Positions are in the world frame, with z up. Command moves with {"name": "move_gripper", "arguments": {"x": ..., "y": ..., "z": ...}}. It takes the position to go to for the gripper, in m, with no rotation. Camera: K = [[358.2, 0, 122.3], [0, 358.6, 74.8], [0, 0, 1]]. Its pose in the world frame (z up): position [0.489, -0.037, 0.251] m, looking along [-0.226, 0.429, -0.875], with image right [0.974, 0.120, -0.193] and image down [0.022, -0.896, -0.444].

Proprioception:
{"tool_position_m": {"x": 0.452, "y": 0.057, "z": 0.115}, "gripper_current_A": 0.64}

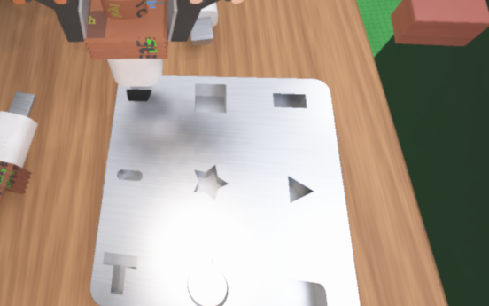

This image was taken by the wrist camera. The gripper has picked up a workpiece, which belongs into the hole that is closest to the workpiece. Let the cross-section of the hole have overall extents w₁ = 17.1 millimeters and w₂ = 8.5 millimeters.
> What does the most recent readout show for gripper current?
0.64 A
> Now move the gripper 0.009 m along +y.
{"name": "move_gripper", "arguments": {"x": 0.452, "y": 0.066, "z": 0.115}}
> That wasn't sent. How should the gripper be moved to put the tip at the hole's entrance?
{"name": "move_gripper", "arguments": {"x": 0.449, "y": 0.054, "z": 0.104}}
